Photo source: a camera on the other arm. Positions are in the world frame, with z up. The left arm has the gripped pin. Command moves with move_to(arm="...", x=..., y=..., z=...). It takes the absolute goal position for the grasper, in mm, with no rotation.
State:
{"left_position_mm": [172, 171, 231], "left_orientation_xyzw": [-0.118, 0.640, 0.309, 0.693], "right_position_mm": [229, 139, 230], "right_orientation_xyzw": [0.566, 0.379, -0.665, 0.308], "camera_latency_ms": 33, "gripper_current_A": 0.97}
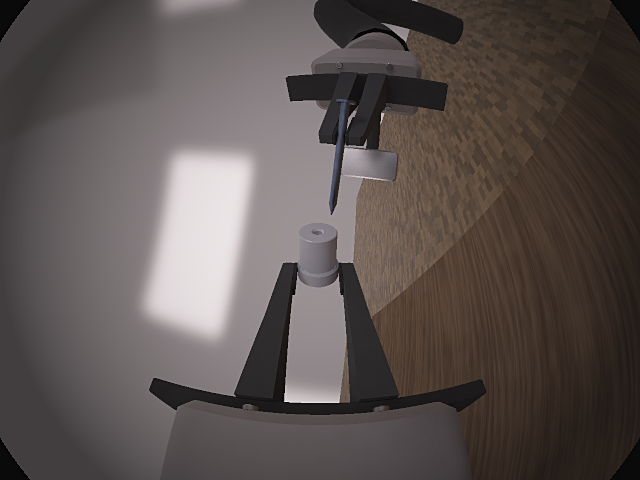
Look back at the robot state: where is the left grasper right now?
[172, 171, 231]

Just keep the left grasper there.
move_to(arm="left", x=172, y=171, z=231)
